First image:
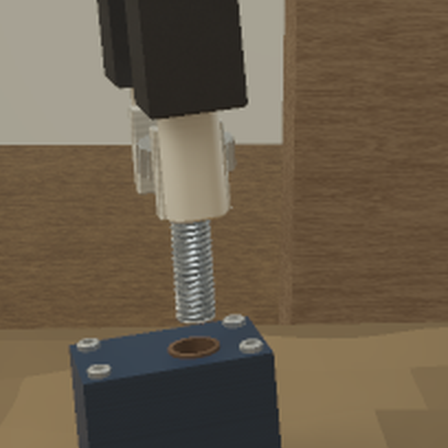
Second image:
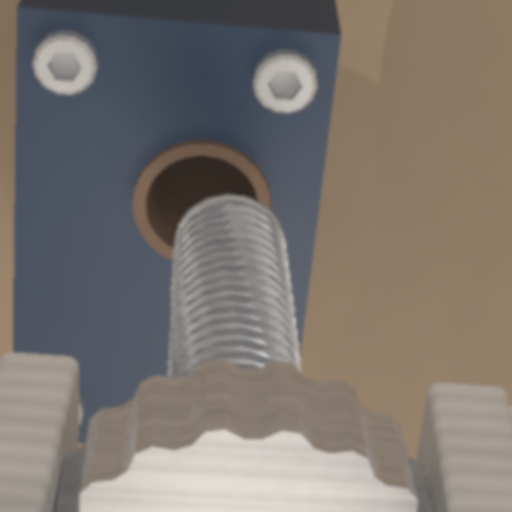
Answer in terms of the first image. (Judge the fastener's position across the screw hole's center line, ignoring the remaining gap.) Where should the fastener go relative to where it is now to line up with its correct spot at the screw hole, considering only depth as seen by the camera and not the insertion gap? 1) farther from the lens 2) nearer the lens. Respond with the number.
1

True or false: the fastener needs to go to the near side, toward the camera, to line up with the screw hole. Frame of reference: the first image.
False

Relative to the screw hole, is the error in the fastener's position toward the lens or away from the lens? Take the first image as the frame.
Toward the lens

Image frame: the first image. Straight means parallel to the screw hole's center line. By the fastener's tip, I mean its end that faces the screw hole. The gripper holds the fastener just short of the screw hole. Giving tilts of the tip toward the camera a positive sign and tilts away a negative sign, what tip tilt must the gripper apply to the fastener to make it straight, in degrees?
+2°

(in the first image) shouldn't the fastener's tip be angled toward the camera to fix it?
yes

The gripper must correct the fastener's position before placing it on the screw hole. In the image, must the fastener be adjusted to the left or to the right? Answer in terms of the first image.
To the left

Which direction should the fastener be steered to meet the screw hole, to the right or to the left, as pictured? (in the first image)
It should be steered to the left.
